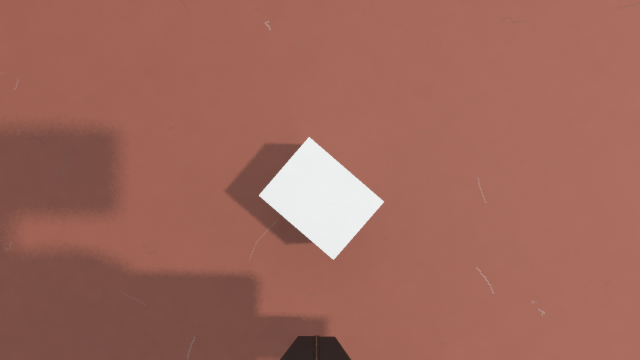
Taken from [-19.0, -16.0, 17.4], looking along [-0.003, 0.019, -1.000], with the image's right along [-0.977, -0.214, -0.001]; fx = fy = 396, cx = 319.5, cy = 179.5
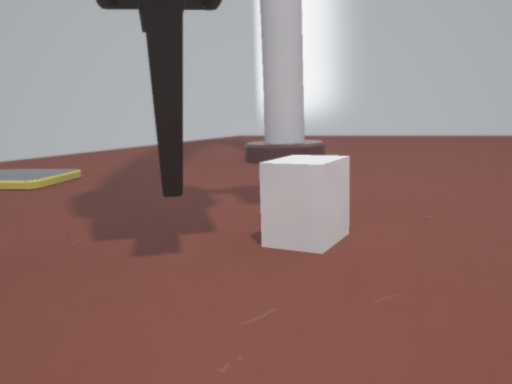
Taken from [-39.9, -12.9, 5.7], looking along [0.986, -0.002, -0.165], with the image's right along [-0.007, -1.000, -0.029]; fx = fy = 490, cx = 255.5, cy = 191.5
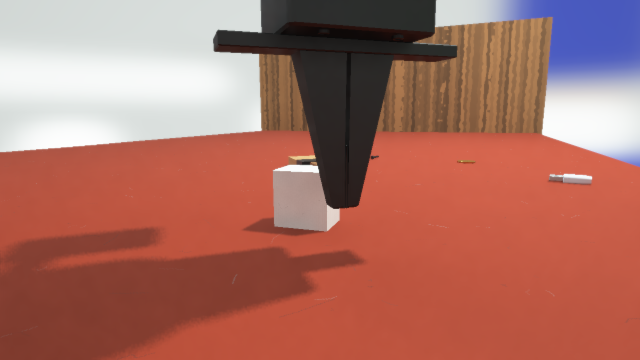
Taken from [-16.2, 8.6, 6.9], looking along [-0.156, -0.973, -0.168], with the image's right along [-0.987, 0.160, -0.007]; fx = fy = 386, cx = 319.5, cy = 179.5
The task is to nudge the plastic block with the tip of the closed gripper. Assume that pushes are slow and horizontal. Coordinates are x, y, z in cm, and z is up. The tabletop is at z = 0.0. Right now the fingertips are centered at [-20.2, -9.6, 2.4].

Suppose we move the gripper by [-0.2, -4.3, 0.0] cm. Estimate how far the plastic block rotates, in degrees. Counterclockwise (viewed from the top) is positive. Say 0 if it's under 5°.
12
